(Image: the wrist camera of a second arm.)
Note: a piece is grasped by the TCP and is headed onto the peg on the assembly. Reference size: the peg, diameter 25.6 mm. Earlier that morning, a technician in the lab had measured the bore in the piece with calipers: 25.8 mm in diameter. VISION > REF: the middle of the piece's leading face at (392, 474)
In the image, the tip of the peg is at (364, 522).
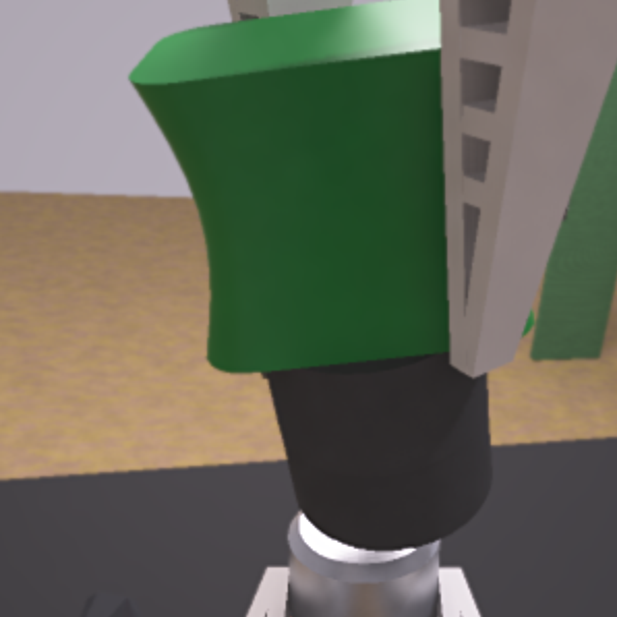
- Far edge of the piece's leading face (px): (389, 411)
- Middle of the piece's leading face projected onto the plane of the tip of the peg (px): (391, 530)
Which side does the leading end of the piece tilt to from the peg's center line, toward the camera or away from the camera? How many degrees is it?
Away, 12 degrees
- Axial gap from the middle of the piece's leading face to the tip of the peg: 11 mm
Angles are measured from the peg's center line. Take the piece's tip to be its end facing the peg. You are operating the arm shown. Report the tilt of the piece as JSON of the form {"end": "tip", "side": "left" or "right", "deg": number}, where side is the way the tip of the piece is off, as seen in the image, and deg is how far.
{"end": "tip", "side": "right", "deg": 7}
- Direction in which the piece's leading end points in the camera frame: [0.13, 0.85, 0.51]
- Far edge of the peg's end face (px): (365, 486)
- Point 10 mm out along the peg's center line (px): (364, 470)
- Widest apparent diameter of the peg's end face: 128 px
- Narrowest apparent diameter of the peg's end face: 77 px
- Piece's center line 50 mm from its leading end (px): (350, 189)
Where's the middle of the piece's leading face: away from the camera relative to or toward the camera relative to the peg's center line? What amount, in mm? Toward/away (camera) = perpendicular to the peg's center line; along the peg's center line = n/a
Toward, 2 mm
